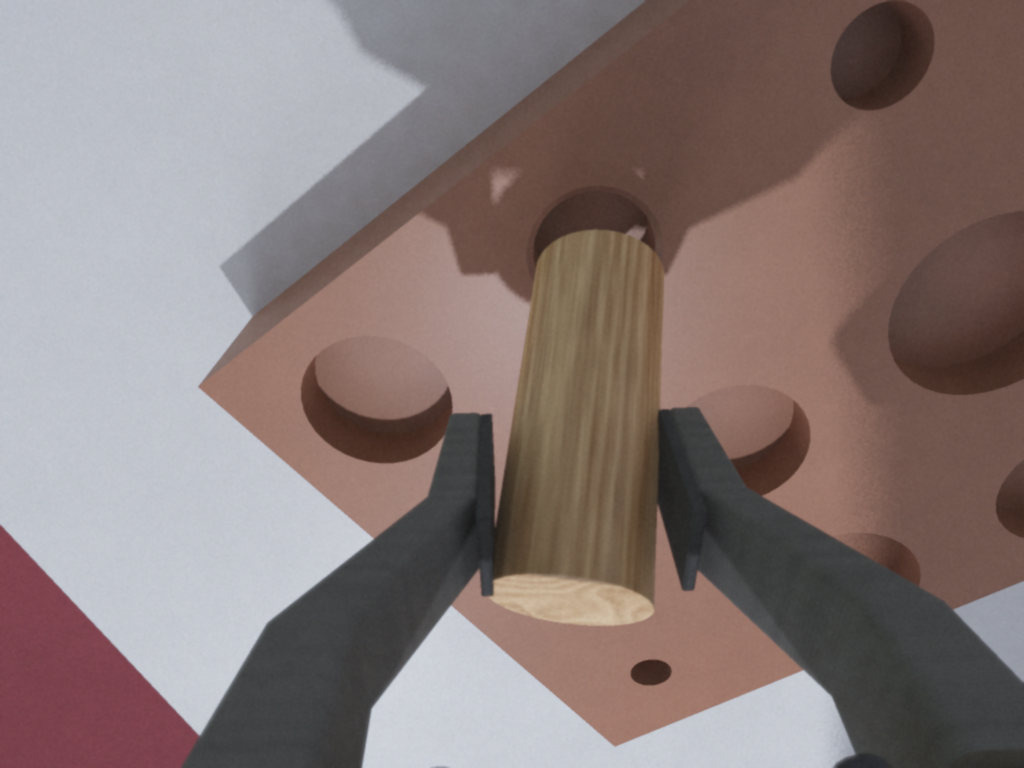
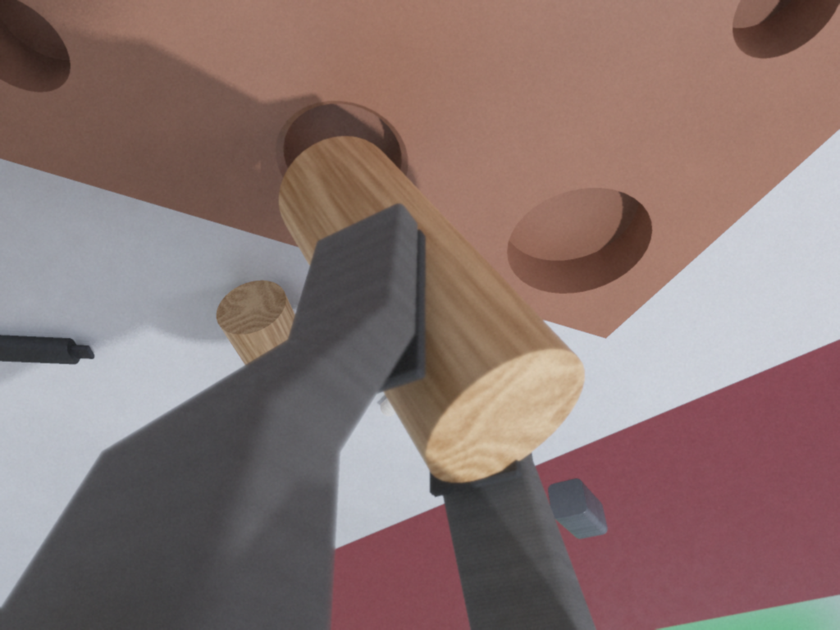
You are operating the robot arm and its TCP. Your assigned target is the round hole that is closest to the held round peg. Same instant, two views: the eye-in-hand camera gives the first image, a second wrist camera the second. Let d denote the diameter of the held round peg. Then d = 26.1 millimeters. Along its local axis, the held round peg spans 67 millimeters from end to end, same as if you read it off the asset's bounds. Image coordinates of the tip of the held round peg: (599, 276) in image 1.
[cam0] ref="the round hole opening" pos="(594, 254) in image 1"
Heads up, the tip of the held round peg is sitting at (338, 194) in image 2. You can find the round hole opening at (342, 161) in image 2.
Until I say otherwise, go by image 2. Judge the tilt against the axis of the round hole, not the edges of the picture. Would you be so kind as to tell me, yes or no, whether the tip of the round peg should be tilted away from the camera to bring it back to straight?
No

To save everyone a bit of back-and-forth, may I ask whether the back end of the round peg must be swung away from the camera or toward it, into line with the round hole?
Away

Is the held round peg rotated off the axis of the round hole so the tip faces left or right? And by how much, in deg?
Left, 24 degrees

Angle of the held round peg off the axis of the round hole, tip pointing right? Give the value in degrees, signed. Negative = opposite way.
-24

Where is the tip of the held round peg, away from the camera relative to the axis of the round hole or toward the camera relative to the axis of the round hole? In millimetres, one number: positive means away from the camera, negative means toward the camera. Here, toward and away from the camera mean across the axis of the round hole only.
-0.1

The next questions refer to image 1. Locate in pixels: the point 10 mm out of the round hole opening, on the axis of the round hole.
(598, 271)

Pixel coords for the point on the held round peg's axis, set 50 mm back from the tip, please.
(577, 501)

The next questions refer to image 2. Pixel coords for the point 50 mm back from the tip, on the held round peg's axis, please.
(450, 343)

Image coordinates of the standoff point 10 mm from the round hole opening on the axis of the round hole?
(339, 189)

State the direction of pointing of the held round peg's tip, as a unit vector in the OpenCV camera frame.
[-0.46, -0.61, 0.64]

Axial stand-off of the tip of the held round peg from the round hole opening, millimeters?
12.0 mm

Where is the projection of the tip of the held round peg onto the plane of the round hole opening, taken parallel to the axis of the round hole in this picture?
(343, 161)

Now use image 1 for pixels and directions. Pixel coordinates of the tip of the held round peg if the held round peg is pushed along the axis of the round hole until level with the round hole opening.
(594, 255)

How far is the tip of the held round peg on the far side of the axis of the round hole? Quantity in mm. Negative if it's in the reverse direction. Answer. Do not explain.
0.2
